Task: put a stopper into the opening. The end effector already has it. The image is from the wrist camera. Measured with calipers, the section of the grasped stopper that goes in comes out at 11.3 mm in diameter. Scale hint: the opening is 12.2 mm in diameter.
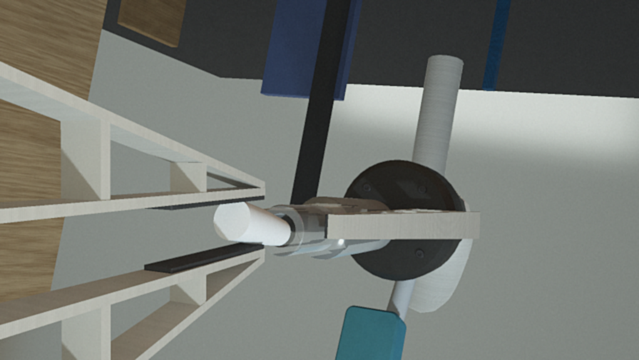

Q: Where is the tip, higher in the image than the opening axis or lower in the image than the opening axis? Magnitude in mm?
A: Lower, 1 mm
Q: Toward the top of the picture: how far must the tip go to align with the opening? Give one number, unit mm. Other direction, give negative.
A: 1
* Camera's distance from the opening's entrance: 18.8 cm
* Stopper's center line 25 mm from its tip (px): (240, 221)
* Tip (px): (278, 232)
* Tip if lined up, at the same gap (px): (264, 231)
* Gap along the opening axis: 11 mm
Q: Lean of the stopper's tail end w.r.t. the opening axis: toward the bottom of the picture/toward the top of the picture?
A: Up
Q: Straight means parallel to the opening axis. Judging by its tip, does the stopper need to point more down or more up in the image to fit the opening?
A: up
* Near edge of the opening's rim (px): (295, 229)
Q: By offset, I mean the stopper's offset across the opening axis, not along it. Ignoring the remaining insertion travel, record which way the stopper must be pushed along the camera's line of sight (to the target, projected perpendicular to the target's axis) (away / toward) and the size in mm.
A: Away, 5 mm
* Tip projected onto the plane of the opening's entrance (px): (293, 231)
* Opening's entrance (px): (280, 230)
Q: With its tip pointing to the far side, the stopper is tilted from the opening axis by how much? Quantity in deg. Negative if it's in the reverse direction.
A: 3
